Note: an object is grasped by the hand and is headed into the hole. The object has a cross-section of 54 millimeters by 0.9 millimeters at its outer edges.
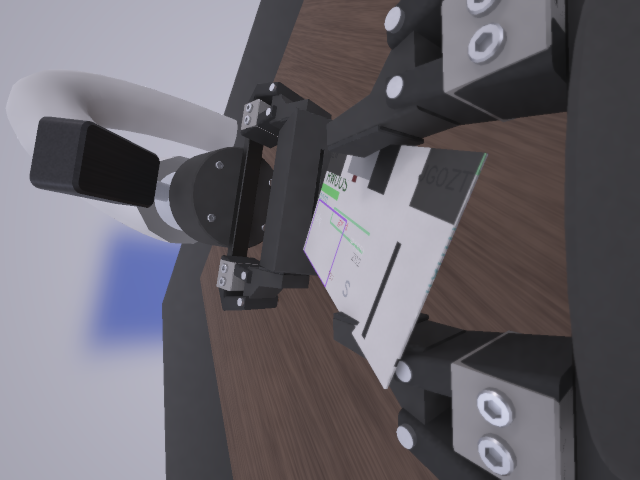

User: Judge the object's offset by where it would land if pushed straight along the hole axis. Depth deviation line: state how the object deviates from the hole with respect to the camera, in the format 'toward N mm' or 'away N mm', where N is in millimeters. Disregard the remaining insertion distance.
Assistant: toward 3 mm
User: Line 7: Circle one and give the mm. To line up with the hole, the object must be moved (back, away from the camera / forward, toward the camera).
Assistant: Back, away from the camera, 3 mm
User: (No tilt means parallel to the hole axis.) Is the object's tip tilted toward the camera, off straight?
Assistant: No.
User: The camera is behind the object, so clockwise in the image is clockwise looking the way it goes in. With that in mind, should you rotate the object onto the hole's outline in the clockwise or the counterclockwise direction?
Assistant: Rotate it in the counterclockwise direction.
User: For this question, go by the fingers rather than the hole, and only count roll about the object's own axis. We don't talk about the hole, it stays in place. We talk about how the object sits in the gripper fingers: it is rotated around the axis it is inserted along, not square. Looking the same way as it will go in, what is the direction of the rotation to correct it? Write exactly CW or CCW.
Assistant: CCW
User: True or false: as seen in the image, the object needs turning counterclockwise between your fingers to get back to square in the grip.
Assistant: True
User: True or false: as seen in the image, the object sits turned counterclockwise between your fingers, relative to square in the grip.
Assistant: False
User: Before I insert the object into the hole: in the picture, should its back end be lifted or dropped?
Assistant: Lifted
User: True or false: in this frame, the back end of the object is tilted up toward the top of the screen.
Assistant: False
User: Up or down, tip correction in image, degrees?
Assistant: Down 16°
